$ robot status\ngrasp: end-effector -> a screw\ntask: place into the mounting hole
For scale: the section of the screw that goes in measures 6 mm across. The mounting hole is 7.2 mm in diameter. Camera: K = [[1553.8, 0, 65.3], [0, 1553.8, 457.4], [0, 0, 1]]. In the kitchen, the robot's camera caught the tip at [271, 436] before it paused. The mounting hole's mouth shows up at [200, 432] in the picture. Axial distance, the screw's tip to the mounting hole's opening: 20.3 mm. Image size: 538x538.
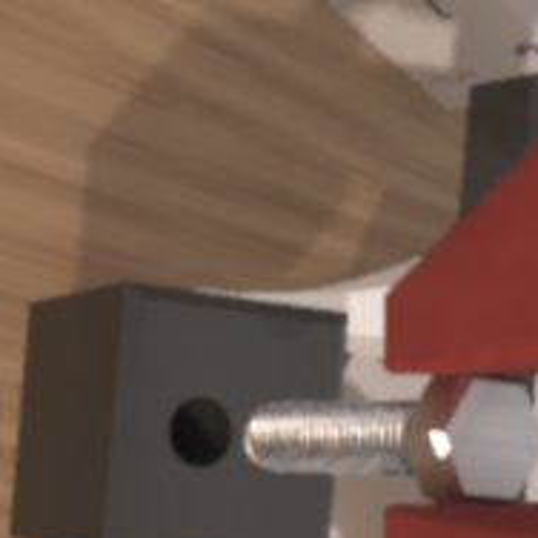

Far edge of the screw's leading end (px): [298, 436]
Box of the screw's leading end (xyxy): [243, 403, 298, 469]
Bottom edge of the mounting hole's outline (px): [200, 468]
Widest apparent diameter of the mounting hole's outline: 72 px
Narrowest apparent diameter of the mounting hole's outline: 64 px
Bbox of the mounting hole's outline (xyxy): [168, 396, 232, 468]
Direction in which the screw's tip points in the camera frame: [-0.45, -0.02, 0.89]
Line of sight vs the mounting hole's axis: 26 degrees
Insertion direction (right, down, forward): [-0.36, -0.02, 0.93]
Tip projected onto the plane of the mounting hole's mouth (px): [172, 435]
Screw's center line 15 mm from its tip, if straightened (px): [363, 437]
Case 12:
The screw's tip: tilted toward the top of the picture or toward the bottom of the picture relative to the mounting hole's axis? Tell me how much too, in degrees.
0 degrees
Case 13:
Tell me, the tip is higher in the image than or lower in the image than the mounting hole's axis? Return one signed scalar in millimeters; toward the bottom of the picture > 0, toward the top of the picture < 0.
0.3
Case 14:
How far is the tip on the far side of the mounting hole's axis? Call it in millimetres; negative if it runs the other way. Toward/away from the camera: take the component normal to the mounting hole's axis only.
-3.1
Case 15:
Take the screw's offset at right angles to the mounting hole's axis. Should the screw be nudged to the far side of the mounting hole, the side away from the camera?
Yes
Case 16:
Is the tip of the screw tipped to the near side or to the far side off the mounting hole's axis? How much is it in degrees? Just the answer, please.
6 degrees to the near side
